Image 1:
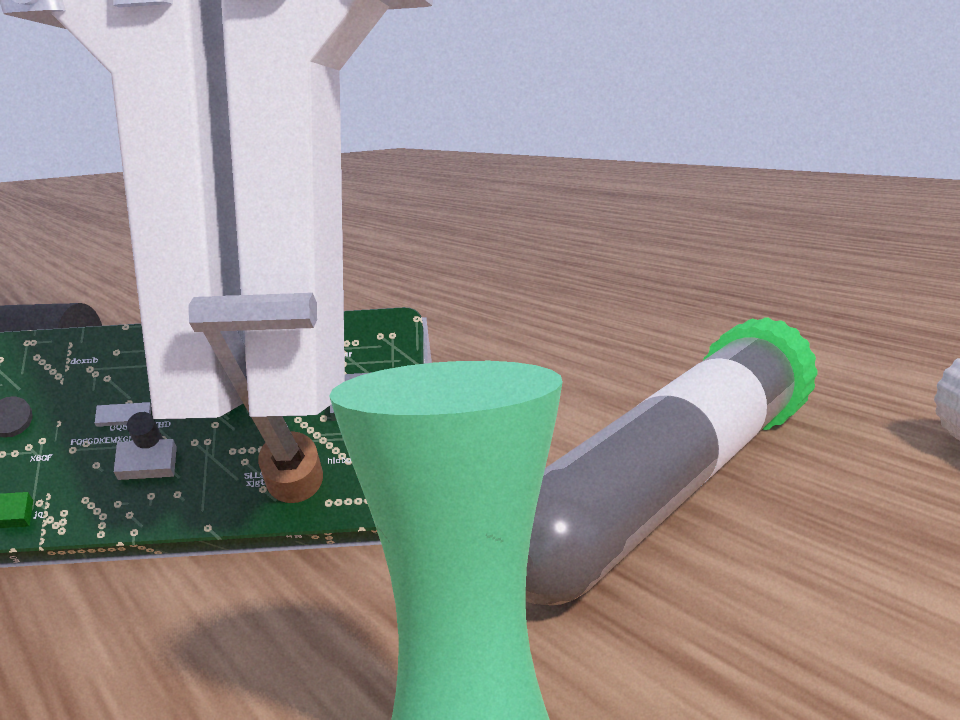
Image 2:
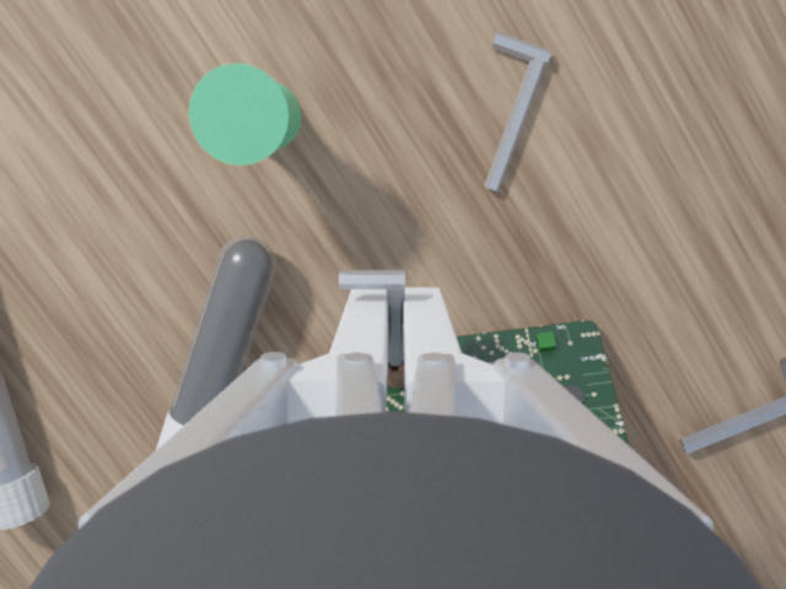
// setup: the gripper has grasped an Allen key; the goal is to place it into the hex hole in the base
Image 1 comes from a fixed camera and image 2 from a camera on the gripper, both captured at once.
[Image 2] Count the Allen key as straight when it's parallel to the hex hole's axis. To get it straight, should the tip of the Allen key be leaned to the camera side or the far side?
Lean it 2° to the far side.

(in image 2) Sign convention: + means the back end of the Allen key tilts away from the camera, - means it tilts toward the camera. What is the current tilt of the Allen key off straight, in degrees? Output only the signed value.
+2

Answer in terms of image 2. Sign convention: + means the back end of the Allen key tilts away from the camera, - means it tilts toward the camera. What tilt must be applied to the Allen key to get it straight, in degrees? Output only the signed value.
-2

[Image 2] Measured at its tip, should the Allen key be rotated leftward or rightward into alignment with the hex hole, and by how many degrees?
Rightward, 5°

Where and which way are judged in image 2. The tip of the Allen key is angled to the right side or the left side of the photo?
It is angled to the left side.

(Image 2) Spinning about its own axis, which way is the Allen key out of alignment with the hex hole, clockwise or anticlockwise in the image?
It's out clockwise.

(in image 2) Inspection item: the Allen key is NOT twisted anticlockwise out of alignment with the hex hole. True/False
True
